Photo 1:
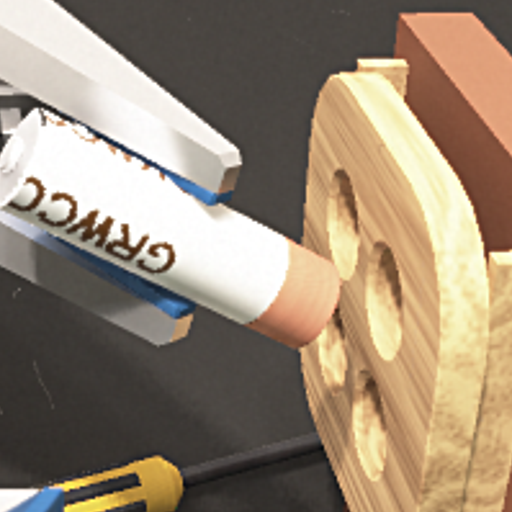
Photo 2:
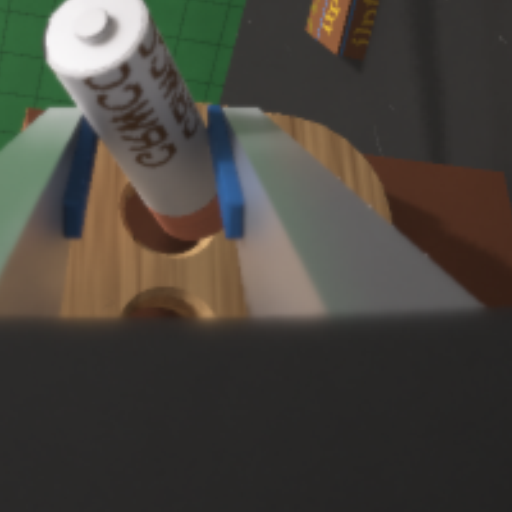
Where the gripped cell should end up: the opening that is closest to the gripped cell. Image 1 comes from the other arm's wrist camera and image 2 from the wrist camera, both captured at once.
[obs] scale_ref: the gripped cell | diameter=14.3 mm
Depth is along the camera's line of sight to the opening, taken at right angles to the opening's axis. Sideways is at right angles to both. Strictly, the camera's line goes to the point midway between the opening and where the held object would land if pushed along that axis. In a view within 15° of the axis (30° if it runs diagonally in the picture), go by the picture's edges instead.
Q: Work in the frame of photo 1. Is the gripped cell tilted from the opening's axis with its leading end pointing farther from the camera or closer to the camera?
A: farther
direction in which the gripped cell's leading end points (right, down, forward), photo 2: [0.30, 0.55, 0.78]
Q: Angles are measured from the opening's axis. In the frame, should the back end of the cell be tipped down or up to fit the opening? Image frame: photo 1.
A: down
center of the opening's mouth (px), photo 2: (169, 211)
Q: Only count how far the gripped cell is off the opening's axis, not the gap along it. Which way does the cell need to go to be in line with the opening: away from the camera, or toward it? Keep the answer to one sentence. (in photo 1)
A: It needs to go toward the camera.
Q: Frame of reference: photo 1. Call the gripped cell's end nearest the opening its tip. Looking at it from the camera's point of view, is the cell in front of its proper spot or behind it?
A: behind
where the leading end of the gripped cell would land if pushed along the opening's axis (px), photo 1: (376, 301)
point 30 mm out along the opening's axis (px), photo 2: (222, 126)
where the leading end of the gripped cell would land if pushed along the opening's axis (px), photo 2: (179, 228)
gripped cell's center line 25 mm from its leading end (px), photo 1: (174, 236)
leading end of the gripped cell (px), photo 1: (312, 305)
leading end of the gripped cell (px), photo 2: (196, 203)
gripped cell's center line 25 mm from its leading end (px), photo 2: (152, 128)
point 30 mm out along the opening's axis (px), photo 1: (187, 315)
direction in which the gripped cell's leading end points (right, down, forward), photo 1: [0.76, 0.33, 0.55]
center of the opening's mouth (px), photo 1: (383, 301)
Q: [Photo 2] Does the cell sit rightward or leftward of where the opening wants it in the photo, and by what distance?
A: Rightward, 3.3 mm
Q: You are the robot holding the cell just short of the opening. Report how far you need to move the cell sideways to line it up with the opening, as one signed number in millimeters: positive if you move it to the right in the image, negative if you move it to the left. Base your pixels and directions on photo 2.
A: -3.3 mm
